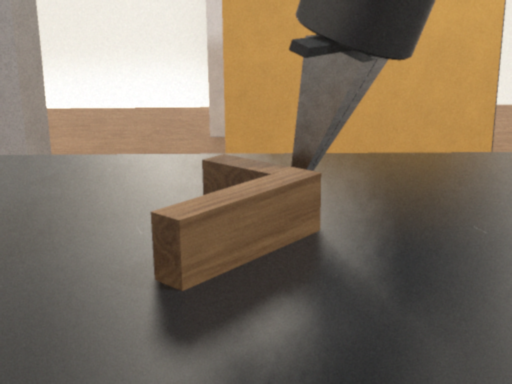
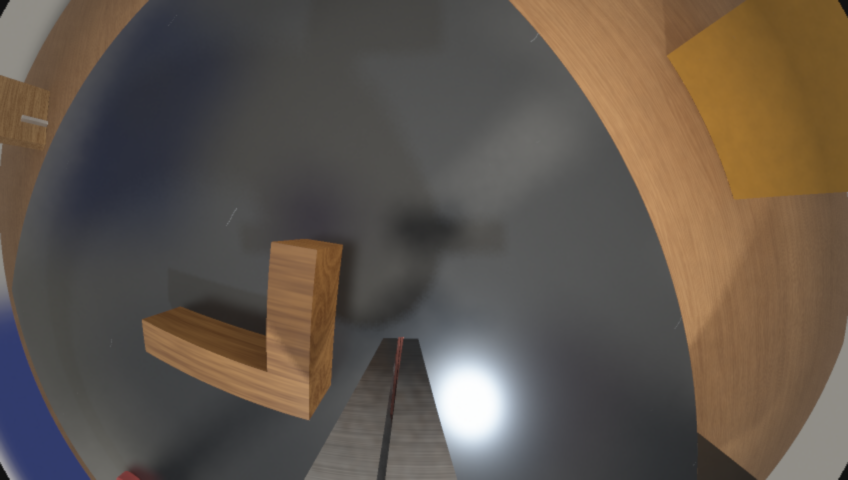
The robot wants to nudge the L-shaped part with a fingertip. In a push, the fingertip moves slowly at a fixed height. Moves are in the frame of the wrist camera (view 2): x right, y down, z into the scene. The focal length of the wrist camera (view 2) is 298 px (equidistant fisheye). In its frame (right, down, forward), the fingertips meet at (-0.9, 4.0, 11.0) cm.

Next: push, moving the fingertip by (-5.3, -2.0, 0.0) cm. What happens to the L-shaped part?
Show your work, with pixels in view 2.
The push goes from (401, 344) to (272, 291).
In view 2, it goes mostly left.
The center of mass is at (250, 341). Projected to the push's height, it's at (245, 344).
The push's line passes above the center of mass.
Pushing left, above the center of mass, turns it counterclockwise.
Answer: It slides, and turns counterclockwise by about 15° (seen from above).

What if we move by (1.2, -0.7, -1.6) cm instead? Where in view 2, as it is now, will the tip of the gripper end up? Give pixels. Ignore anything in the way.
(434, 342)

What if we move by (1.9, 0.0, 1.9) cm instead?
(447, 330)

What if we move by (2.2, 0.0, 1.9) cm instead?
(454, 330)
